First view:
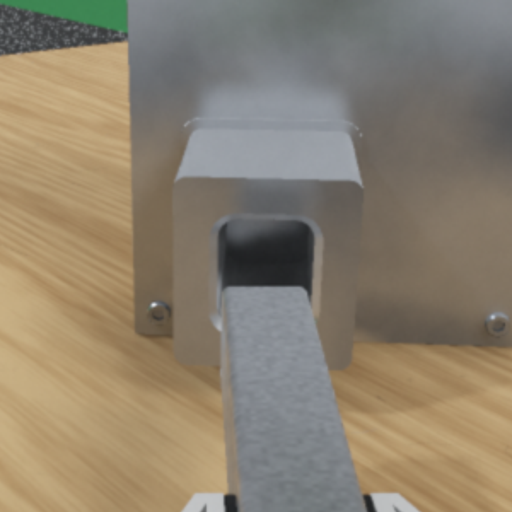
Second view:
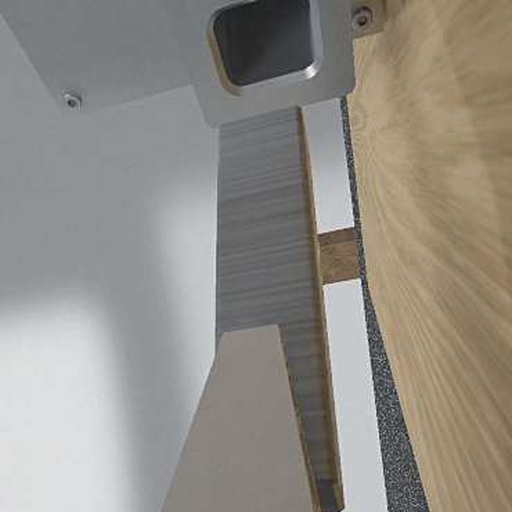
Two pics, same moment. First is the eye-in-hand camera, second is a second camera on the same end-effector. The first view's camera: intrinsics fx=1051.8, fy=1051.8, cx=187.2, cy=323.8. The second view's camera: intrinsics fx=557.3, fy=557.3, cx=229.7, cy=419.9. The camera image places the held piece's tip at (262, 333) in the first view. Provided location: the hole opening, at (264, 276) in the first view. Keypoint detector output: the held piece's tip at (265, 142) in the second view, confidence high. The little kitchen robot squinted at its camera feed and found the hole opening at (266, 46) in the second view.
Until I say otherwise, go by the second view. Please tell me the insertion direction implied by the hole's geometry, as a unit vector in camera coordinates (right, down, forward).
[-0.02, -0.92, 0.39]
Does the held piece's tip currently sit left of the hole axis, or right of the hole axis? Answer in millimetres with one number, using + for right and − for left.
-1.6
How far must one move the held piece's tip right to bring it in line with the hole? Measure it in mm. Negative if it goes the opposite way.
1.6
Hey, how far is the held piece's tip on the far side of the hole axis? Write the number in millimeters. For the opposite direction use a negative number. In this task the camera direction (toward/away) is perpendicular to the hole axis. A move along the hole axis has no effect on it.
0.1
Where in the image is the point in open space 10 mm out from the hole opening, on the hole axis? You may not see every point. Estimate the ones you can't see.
(268, 78)
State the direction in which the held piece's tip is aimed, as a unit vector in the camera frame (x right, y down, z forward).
[0.00, -0.89, 0.47]
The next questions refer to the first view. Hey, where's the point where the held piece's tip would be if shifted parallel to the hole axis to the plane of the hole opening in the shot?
(265, 268)
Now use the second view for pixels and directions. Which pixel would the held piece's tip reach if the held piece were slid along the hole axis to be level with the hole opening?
(258, 47)
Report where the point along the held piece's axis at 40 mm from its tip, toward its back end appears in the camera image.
(272, 307)
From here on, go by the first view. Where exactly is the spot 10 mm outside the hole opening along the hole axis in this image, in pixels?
(263, 298)
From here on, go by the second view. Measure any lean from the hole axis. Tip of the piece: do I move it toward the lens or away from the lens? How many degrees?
Toward the lens, 5°
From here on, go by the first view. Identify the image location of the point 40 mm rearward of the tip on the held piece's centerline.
(285, 476)
